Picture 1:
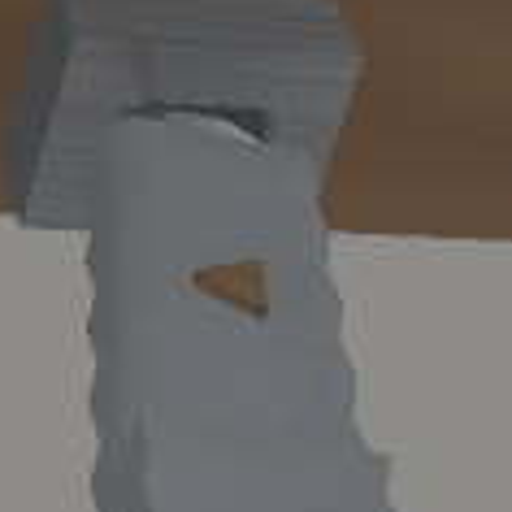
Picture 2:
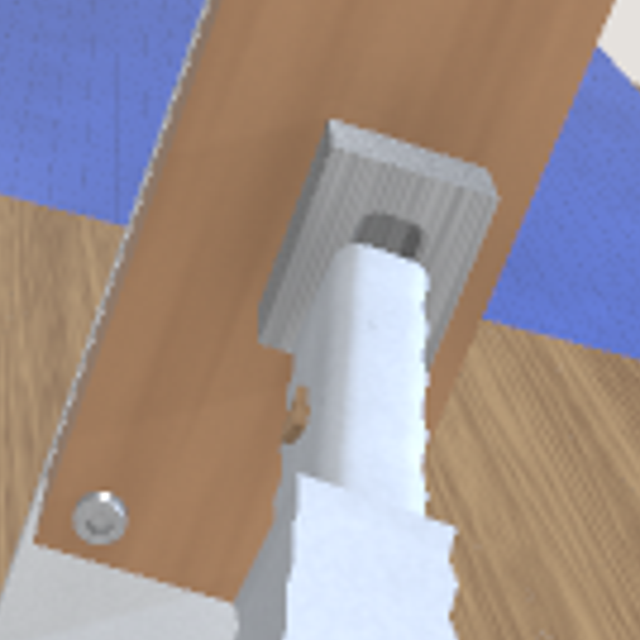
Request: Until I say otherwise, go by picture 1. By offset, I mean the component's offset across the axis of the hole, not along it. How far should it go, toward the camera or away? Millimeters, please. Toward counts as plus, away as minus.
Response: -1 mm
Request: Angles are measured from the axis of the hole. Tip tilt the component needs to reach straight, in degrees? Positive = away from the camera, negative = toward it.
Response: -8.4°
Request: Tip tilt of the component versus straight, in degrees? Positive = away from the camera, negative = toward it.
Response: +8.4°
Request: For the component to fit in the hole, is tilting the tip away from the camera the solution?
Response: No
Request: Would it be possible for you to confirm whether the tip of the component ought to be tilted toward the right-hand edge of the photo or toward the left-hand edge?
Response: It ought to be tilted toward the left-hand edge.
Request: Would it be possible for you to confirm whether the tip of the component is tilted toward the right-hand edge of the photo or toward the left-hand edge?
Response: It is tilted toward the right-hand edge.
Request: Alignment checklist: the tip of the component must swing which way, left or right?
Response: left
